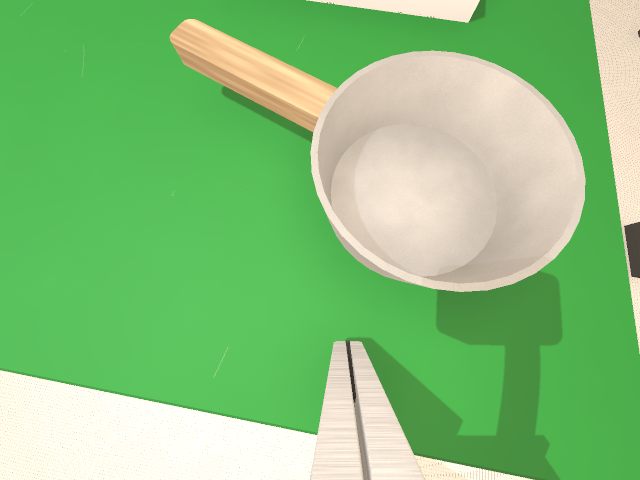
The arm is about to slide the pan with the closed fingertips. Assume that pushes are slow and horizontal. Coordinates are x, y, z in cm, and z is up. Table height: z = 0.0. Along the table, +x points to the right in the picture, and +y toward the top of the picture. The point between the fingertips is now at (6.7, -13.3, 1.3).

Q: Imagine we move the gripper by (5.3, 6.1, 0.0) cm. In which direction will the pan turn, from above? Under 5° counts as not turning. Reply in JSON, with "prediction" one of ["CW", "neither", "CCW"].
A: {"prediction": "CCW"}
